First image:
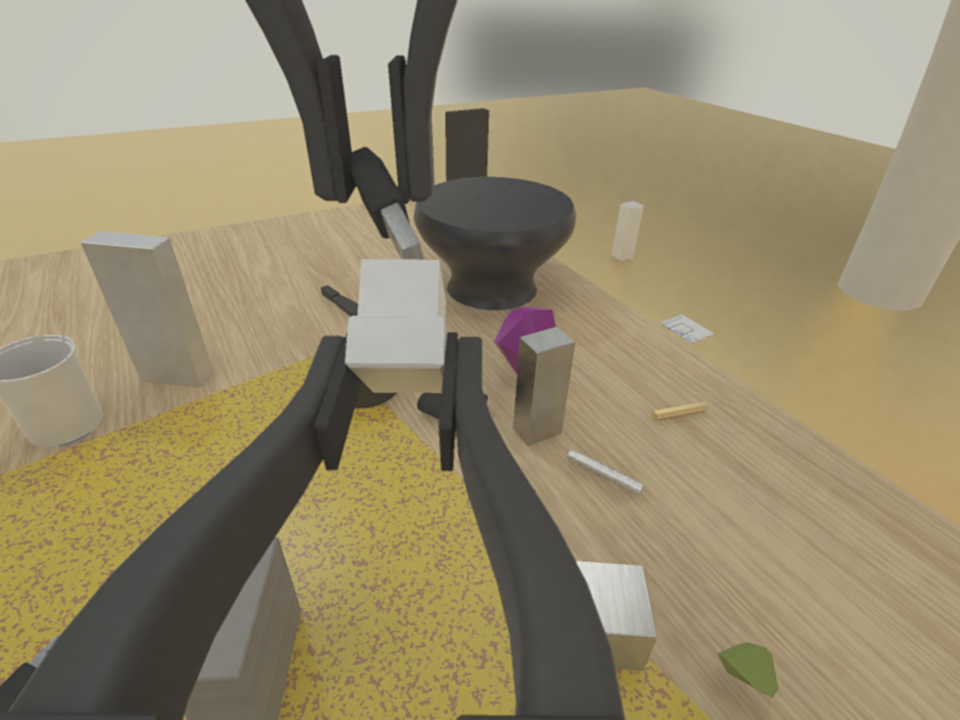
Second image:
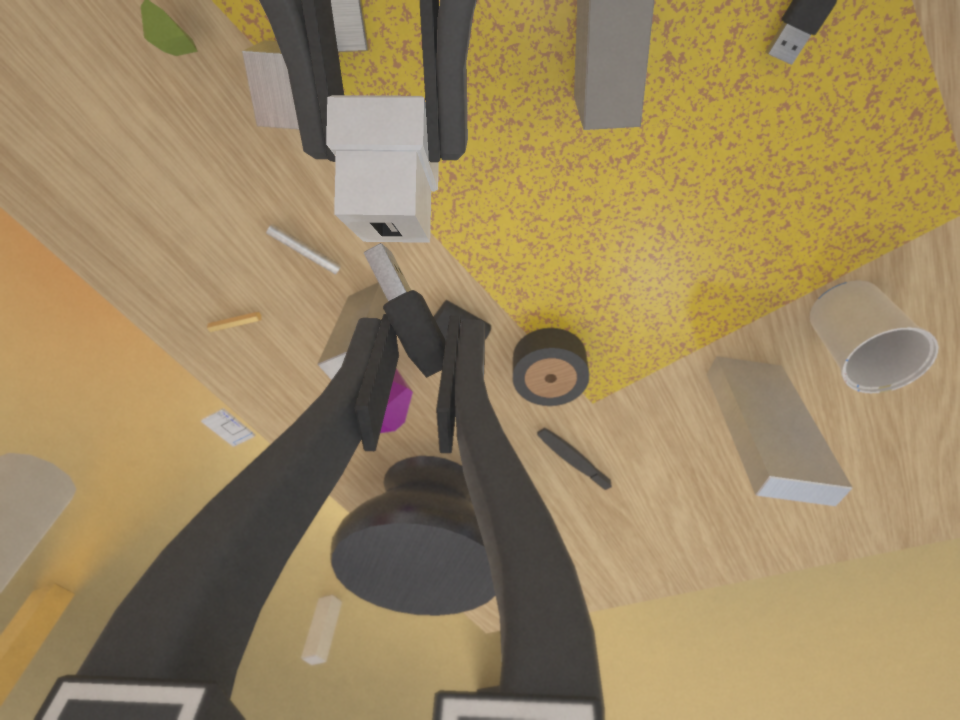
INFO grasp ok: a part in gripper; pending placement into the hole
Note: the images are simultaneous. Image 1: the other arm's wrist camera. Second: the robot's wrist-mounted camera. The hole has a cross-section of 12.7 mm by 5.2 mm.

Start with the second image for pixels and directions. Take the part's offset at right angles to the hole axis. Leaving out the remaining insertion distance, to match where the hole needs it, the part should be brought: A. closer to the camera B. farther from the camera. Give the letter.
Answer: B

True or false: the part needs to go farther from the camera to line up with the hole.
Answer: True

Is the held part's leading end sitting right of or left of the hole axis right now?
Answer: left

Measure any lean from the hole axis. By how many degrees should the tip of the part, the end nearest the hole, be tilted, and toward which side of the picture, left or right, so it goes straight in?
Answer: 28.3° to the right

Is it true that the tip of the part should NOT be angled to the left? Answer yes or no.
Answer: yes
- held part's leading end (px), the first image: (414, 259)
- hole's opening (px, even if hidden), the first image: (407, 281)
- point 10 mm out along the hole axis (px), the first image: (409, 242)
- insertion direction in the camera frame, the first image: [-0.01, 0.97, -0.24]
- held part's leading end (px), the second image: (377, 251)
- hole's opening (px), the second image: (386, 229)
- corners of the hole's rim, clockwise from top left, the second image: (368, 222), (392, 222), (403, 236), (381, 236)
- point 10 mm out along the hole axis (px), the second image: (385, 274)
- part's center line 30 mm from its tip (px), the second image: (439, 370)
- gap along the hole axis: 5.2 mm
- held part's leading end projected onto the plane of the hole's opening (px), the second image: (378, 228)
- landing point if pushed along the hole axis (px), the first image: (413, 279)

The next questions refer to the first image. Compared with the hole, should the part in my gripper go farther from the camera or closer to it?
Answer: It should go farther from the camera.

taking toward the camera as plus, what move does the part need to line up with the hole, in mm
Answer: -1.4 mm
